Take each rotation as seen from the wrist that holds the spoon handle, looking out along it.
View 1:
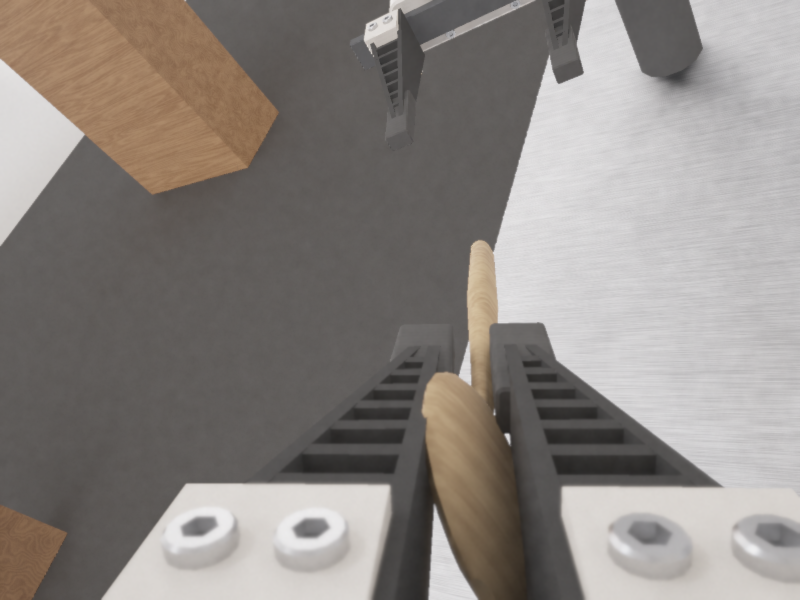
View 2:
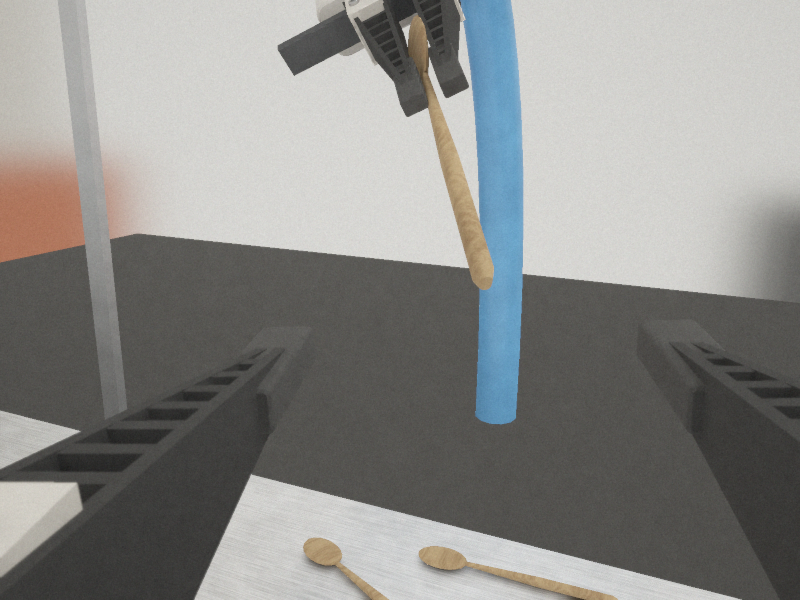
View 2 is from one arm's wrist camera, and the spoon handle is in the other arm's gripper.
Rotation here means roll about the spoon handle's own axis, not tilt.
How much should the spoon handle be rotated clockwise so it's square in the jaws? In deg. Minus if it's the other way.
29.6
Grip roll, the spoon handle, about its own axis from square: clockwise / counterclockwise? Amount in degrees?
Counterclockwise, 29.6 degrees
